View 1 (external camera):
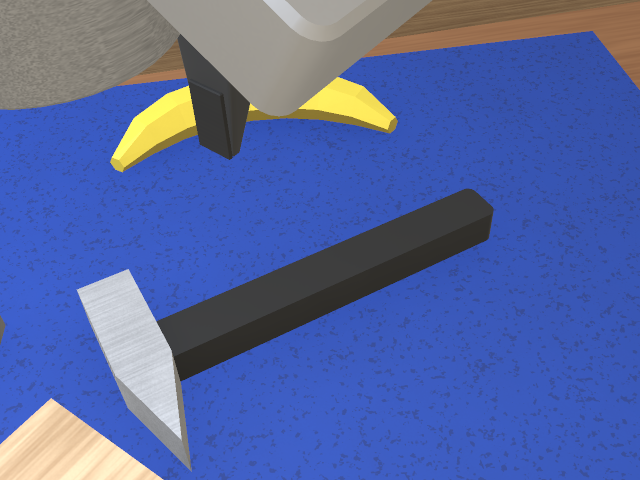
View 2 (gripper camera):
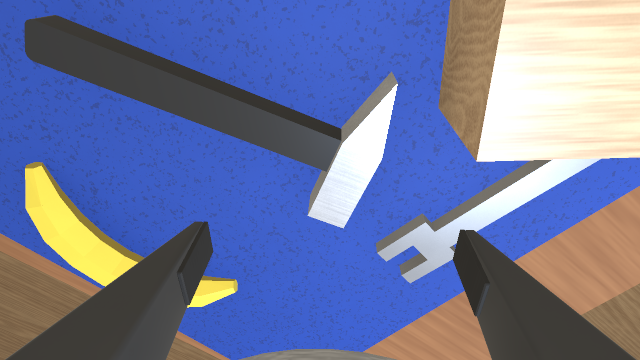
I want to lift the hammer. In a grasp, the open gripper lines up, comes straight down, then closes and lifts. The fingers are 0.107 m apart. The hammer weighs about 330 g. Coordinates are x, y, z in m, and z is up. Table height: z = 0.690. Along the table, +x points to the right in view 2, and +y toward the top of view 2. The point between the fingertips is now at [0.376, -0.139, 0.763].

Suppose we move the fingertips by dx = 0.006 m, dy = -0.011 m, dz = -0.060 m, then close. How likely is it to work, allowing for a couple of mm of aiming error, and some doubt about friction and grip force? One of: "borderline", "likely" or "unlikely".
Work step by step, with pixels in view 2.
Open fingertips: [254, 187] and [434, 192]
Their height above the table: 0.013 m
Way in: clear.
The fingers overlap it by 0.010 m from their tips.
Width at the pads: 0.029 m
Once gripped, the pads press on it head-on.
Weight: about 330 g
Center of mass: [334, 157], 0.021 m horizontally from the middle of where it's gripped
The pads can hold that.
Answer: likely
